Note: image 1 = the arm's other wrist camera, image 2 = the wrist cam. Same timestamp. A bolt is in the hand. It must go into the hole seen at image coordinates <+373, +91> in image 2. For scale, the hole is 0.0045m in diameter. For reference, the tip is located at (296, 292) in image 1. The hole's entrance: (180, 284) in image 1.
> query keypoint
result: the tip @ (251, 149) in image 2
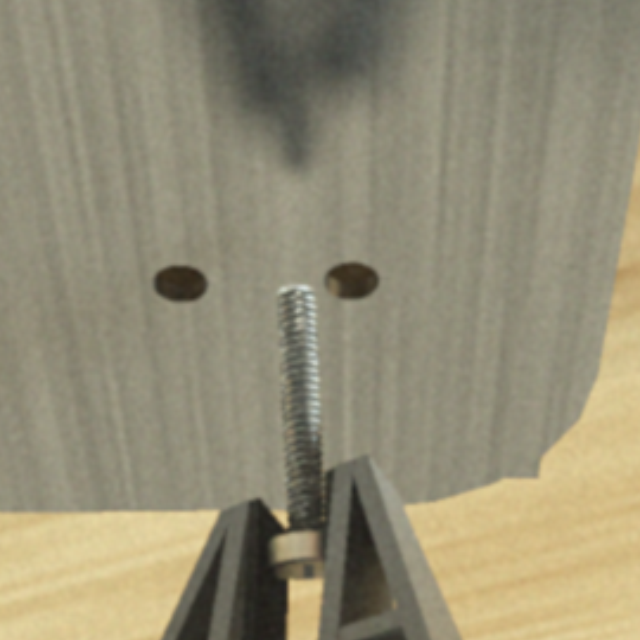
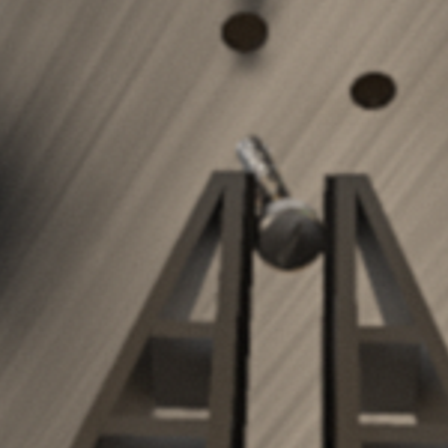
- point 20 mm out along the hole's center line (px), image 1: (170, 483)
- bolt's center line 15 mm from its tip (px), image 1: (304, 481)
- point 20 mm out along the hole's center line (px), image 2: (392, 225)
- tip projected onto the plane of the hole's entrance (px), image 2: (250, 104)
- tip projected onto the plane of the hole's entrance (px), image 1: (296, 223)
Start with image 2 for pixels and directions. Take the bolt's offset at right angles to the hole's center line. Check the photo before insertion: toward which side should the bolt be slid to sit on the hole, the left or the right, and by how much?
The right, 11.7 mm
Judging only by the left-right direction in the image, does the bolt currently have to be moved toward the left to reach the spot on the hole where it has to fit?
No
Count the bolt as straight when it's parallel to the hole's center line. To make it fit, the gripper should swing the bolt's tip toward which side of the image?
Right
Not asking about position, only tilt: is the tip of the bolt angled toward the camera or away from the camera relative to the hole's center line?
away
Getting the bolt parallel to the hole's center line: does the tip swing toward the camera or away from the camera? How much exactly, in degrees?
16° toward
